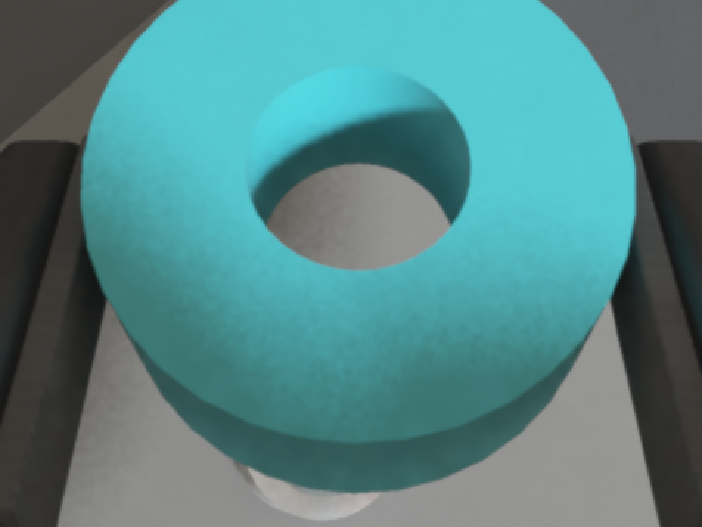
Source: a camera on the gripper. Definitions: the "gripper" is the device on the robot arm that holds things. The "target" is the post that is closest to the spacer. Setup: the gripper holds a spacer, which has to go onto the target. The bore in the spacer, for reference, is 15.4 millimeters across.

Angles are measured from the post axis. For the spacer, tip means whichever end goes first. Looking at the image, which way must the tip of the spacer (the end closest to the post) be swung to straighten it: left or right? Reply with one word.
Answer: left
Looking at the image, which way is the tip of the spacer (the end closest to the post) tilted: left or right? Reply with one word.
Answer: right
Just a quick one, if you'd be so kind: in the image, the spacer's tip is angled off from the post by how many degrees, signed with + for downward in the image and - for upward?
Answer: +11°
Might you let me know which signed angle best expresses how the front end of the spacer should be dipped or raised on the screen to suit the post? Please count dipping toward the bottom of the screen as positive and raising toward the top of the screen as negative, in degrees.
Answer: -11°
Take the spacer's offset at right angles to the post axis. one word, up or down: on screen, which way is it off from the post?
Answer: up
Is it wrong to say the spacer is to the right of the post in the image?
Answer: No
